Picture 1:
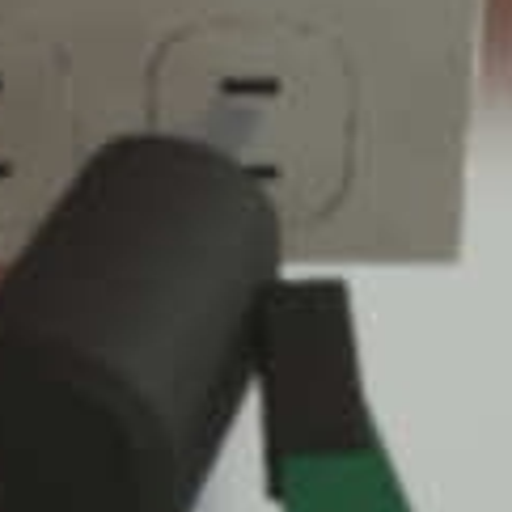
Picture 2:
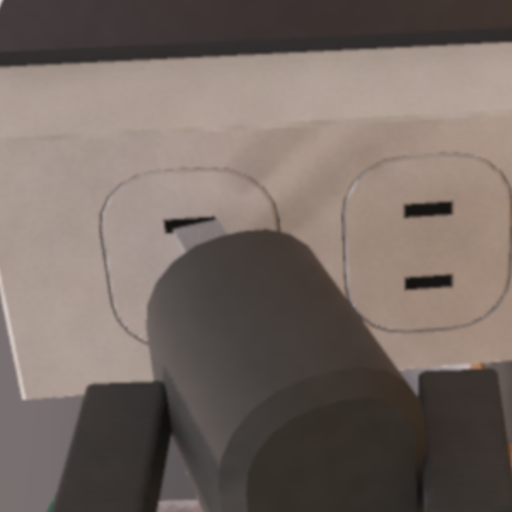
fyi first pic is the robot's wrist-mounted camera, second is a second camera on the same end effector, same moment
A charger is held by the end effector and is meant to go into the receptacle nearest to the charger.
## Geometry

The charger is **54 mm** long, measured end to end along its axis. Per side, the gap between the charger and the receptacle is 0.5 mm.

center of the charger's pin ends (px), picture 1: (241, 150)
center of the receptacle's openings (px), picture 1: (250, 129)
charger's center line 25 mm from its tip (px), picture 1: (163, 282)
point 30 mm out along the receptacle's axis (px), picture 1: (242, 288)
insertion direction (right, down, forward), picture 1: [0.00, -0.51, 0.86]
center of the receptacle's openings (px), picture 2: (194, 262)
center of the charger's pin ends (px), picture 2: (200, 266)
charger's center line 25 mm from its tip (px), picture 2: (254, 362)
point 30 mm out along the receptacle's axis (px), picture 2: (183, 397)
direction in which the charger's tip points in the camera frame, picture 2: [-0.43, -0.42, 0.80]
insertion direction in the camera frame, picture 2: [-0.14, -0.49, 0.86]
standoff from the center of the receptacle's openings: 2.9 mm
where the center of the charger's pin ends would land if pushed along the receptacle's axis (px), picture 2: (201, 255)
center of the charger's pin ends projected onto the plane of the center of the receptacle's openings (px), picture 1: (242, 137)
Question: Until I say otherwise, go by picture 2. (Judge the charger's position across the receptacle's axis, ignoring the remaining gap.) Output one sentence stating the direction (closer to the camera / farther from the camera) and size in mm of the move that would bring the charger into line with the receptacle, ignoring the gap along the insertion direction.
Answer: Move it 1.3 mm farther from the camera.
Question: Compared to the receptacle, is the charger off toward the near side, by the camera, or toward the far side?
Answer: Toward the near side, 1.3 mm.
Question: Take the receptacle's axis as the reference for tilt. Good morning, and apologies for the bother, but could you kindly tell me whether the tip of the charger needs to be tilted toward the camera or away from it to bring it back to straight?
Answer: Toward
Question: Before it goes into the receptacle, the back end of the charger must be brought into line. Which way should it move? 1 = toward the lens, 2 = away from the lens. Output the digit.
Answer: 2
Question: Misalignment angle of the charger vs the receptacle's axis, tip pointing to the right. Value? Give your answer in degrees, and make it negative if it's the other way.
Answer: -17
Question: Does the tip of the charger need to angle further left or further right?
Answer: Further right
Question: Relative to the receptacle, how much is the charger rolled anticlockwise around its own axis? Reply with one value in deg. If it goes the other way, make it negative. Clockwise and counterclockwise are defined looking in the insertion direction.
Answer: 0
